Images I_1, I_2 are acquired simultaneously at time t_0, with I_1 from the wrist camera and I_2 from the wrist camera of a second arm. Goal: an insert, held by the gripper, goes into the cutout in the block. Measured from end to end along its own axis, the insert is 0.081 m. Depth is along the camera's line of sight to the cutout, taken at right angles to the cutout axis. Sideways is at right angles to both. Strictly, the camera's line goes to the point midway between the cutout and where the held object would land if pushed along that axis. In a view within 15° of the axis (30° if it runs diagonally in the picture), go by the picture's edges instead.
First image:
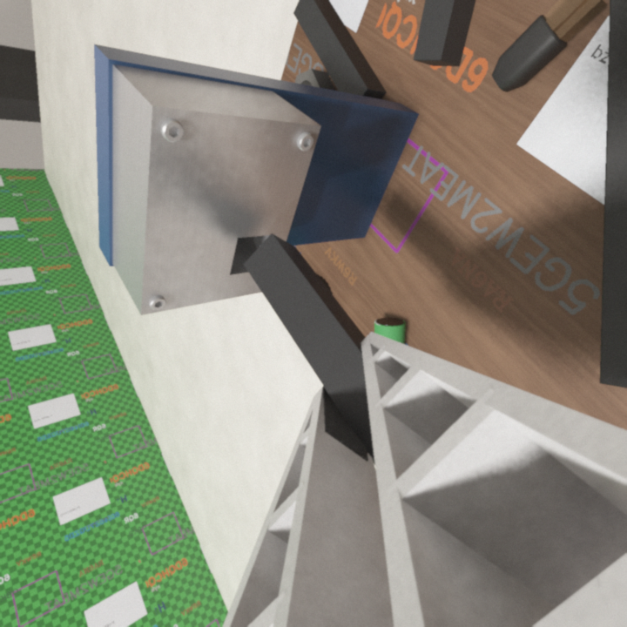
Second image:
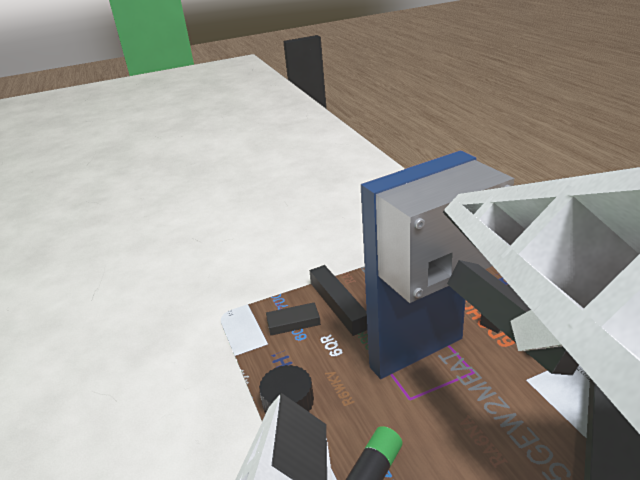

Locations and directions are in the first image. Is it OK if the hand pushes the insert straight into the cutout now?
No. Tilt the insert's back end 5° right and 2° towards the camera, pivoting on its leading end. Roll it 29° counterclockwise, as seen from its back end. Move the insert 5 mm left and 5 mm away from the camera. Then push it straight in.
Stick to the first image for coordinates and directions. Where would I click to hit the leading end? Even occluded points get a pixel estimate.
x=270, y=255
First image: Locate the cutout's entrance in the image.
x=252, y=254
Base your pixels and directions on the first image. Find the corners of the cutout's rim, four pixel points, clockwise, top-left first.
x=237, y=237, x=276, y=234, x=266, y=269, x=229, y=275
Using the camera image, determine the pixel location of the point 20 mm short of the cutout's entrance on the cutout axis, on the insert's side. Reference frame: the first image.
x=279, y=285
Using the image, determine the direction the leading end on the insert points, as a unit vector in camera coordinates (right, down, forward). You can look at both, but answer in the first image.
[-0.51, -0.72, 0.47]
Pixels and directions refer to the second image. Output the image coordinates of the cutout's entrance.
x=440, y=269
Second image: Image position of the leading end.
x=462, y=273
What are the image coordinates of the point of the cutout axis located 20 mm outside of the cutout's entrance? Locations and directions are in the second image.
x=463, y=286
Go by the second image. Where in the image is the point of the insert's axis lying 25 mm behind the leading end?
x=490, y=296
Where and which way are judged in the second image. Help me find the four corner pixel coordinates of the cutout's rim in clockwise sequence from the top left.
x=428, y=262, x=452, y=252, x=451, y=276, x=427, y=286
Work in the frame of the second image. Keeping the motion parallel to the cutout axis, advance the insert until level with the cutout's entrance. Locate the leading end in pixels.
x=449, y=264
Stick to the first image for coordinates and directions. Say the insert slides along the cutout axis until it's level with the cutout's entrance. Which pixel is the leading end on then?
x=255, y=239
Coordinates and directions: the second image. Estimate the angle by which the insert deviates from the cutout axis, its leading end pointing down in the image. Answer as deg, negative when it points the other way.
-3
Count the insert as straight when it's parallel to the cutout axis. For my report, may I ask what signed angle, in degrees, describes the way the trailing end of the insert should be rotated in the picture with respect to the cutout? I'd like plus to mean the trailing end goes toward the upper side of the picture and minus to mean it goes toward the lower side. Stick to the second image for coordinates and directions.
+3°
